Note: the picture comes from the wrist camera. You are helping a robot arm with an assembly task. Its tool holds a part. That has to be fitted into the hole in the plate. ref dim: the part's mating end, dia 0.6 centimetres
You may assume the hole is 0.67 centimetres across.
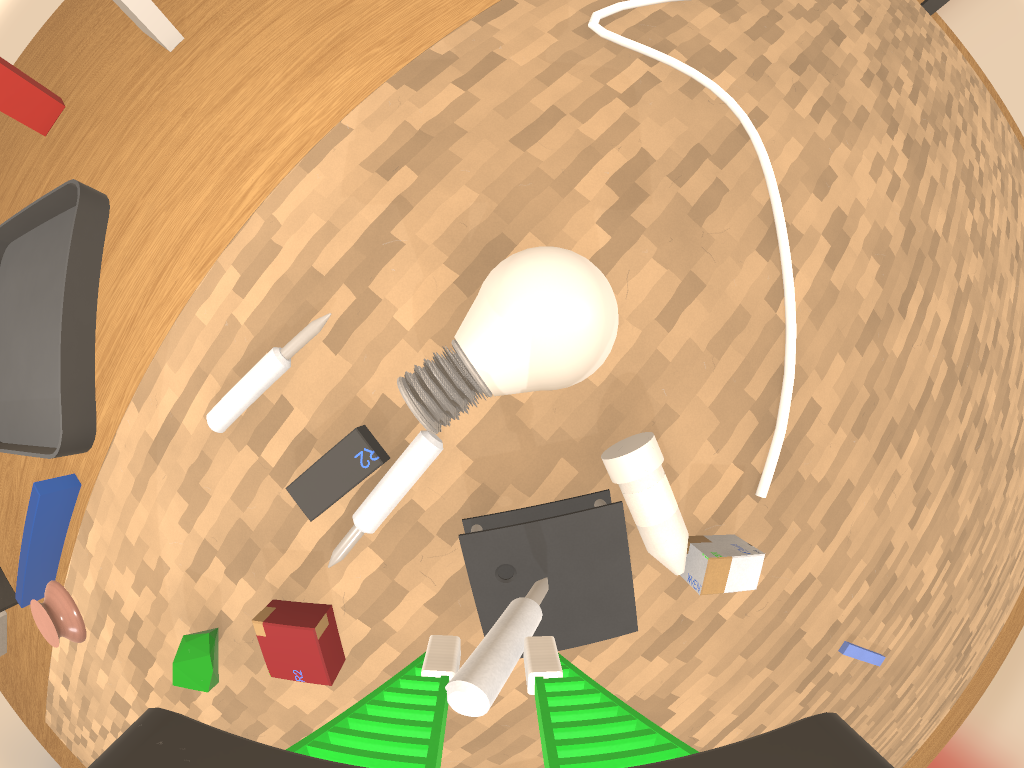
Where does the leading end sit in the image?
(546, 578)
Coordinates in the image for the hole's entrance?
(505, 573)
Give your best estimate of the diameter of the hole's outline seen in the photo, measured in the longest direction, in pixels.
17
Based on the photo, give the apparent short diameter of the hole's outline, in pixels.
14
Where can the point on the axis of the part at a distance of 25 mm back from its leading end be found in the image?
(529, 605)
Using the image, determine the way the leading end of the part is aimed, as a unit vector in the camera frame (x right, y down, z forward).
[0.31, 0.02, 0.95]
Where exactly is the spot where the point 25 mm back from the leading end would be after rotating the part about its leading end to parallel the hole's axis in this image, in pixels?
(554, 608)
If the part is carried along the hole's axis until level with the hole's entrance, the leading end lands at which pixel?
(546, 576)
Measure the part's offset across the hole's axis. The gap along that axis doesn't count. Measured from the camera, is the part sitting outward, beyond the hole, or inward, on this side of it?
Outward
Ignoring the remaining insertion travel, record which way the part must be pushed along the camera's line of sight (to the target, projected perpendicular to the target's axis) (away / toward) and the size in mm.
Toward, 5 mm
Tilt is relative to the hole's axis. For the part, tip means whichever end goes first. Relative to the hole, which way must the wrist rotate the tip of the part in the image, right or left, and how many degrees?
Left, 20 degrees
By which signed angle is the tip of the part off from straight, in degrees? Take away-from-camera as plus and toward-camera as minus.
+5°
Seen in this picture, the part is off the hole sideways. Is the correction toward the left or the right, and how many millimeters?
Toward the left, 16 mm
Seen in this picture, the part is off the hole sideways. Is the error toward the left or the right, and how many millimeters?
Toward the right, 16 mm
